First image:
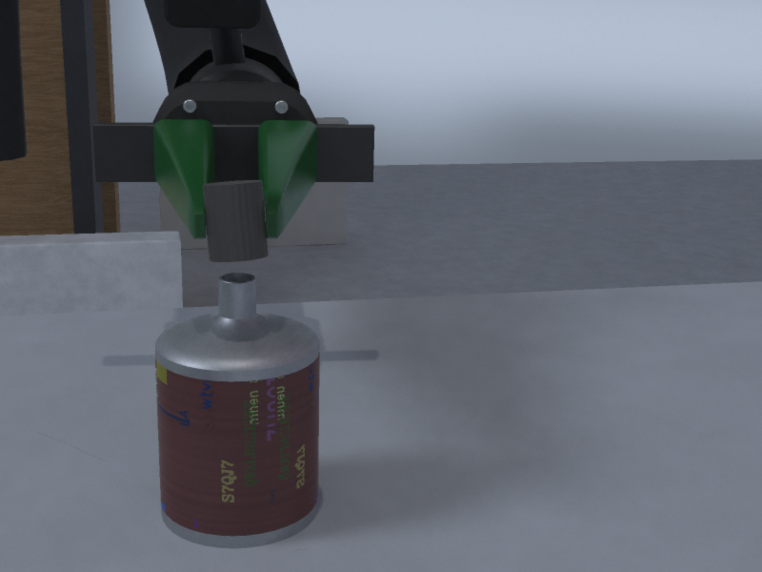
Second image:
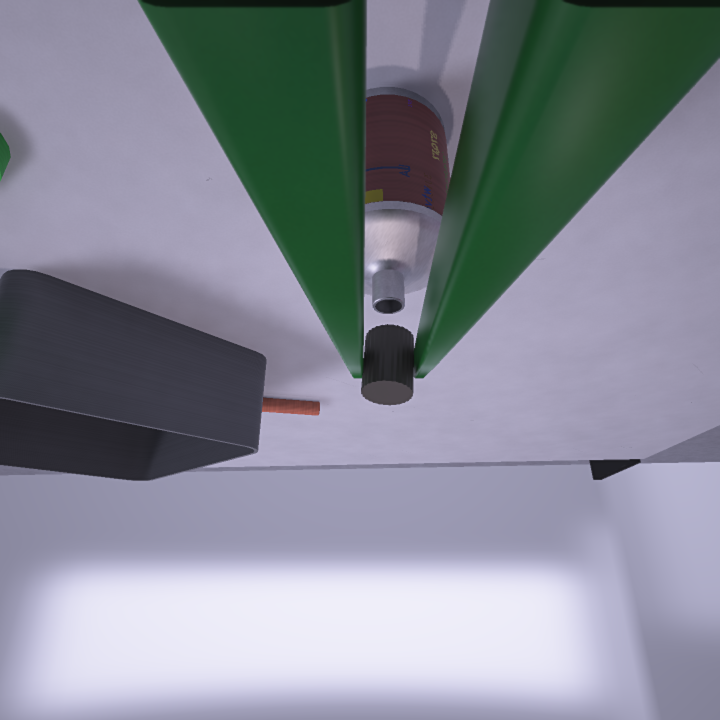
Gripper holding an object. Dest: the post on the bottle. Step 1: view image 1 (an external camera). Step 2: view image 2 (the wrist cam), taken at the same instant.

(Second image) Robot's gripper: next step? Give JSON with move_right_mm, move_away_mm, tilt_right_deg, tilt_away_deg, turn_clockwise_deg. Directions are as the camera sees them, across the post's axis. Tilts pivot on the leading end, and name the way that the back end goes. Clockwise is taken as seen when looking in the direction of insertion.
{"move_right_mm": -0.1, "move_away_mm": -7.7, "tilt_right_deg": 4, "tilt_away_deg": 8, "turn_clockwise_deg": 0}

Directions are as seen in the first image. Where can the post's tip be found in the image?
(237,277)

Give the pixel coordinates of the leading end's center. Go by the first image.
(238,257)

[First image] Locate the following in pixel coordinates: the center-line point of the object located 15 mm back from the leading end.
(234,203)

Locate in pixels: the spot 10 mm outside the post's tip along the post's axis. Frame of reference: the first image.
(236,243)

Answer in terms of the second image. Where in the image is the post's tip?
(388,306)

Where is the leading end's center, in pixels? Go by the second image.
(389,338)

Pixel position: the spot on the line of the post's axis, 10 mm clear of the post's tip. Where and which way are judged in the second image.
(389,333)

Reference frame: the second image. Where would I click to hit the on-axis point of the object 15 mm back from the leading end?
(387,377)

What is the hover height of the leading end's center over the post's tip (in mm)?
7.9

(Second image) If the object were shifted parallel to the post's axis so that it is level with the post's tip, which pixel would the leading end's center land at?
(389,317)

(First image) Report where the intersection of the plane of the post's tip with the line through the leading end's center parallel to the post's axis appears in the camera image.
(239,285)

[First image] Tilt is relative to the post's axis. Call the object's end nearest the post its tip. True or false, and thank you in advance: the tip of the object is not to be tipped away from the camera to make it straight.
False

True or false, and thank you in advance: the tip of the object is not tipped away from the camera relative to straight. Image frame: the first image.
True
